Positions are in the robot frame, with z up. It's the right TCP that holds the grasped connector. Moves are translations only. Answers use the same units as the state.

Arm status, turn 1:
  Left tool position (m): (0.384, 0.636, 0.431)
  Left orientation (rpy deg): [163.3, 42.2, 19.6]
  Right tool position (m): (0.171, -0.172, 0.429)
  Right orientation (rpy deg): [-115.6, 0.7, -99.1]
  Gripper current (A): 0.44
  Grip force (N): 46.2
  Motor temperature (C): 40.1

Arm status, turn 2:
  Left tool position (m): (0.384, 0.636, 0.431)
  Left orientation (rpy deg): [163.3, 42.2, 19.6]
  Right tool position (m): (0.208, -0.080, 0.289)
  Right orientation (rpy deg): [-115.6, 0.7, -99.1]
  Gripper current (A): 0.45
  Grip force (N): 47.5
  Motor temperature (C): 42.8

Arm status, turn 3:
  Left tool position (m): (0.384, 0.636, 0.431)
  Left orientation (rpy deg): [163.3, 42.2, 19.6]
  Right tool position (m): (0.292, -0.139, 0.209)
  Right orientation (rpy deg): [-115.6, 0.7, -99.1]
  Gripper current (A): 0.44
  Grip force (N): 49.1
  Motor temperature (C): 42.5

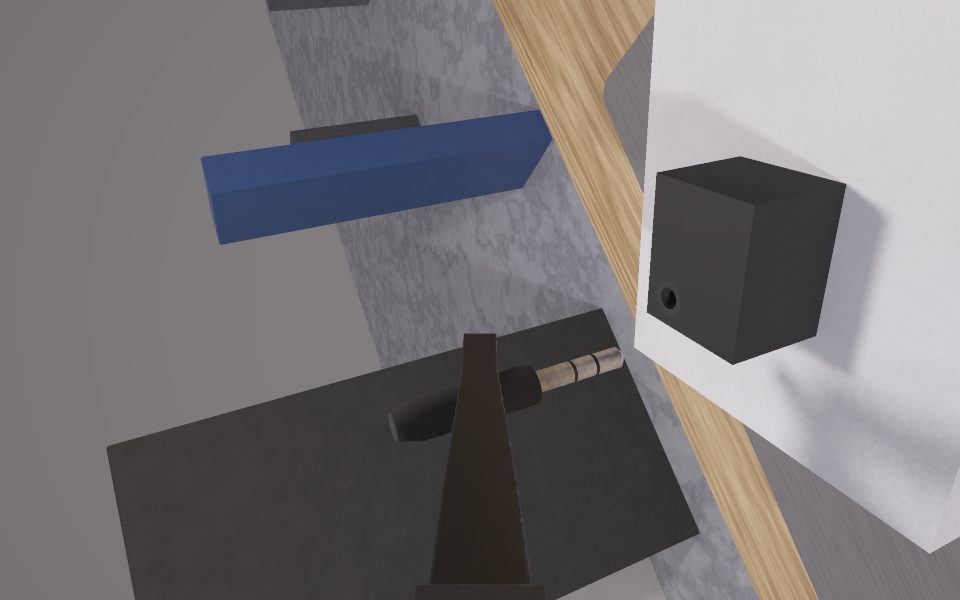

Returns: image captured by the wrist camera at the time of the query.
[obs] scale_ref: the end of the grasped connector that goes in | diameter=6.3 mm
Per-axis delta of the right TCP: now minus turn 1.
(0.121, 0.033, -0.220)
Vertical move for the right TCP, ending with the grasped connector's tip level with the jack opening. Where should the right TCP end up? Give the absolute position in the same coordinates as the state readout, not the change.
(0.292, -0.139, 0.193)
